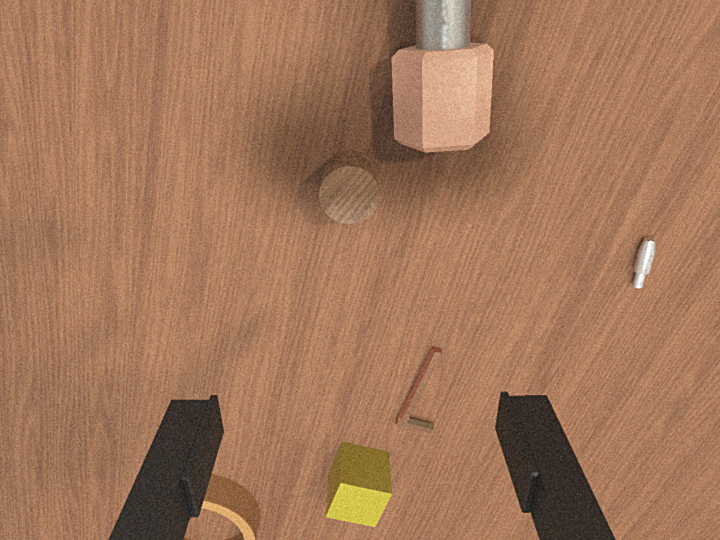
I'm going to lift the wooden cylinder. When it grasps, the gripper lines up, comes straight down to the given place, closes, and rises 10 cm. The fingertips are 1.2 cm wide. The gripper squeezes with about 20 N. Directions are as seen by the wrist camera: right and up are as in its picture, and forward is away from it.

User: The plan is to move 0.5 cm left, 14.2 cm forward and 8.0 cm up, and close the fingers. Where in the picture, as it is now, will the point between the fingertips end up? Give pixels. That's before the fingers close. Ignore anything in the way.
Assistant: (349, 183)

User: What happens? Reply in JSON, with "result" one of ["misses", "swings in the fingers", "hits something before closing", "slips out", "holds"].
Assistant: {"result": "holds"}
